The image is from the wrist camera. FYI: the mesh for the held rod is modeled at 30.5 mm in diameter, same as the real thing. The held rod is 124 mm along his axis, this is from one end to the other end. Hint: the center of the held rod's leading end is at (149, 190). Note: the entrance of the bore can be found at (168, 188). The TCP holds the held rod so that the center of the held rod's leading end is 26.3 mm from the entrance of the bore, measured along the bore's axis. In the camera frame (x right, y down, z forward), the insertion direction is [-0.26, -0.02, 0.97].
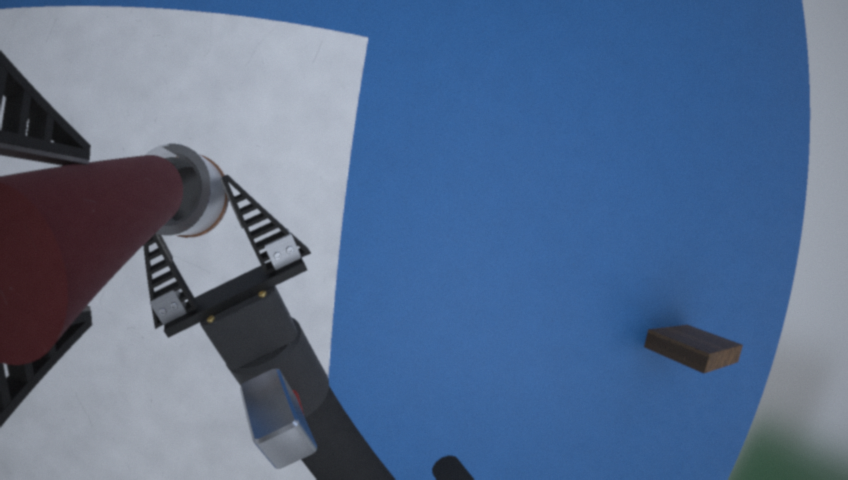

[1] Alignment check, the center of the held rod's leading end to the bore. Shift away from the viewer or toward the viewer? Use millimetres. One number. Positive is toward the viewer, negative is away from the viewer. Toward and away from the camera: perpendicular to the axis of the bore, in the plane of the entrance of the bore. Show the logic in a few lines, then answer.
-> Tip at (149, 190), bore at (168, 188)
Gap along the axis ≈ 26.3 mm
Pushed straight in, it lands at (168, 195)
Its miss has a component of 2.4 px toward the viewer
Scale that way ≈ 1.85 px/mm
Offset = 2.4 / 1.85 = 1.3 mm
Final answer: -1.3

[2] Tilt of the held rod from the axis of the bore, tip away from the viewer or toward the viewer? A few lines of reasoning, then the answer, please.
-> Tip at (149, 190)
50 mm back along its center line: (115, 207)
If it were straight, that would be at (96, 176)
The difference has a component of 23.9 px toward the viewer
At about 2.58 px/mm, that's 23.9 / 2.58 = 9.3 mm
Its back end leans asin(9.3 / 50) = 11° that way, so its tip points away from the viewer
Final answer: Away

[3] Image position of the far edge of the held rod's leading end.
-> (118, 182)

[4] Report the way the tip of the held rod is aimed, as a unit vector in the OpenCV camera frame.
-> [-0.39, -0.21, 0.90]
